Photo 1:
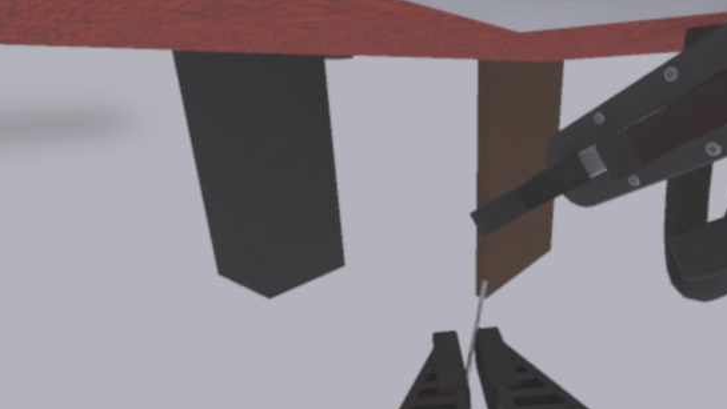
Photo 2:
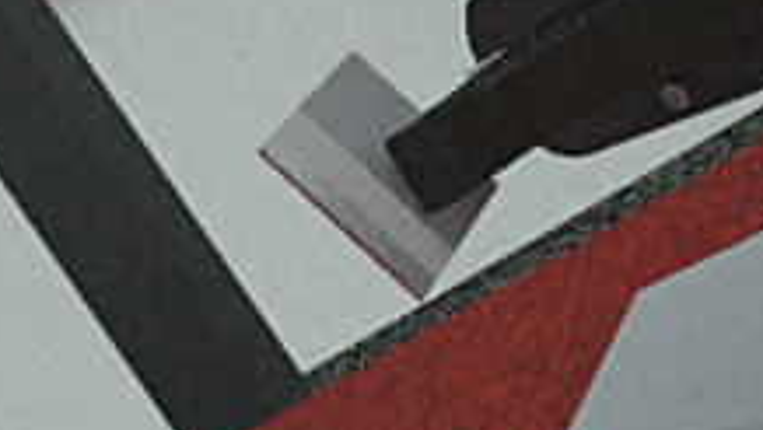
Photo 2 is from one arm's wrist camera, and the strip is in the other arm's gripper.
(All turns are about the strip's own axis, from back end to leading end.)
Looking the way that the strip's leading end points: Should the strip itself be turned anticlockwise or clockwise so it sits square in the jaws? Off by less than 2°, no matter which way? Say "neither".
Anticlockwise

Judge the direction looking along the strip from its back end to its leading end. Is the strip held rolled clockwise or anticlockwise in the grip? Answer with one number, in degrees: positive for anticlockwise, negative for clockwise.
-8

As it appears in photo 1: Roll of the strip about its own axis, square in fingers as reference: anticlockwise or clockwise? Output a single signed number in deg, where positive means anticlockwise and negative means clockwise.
-8
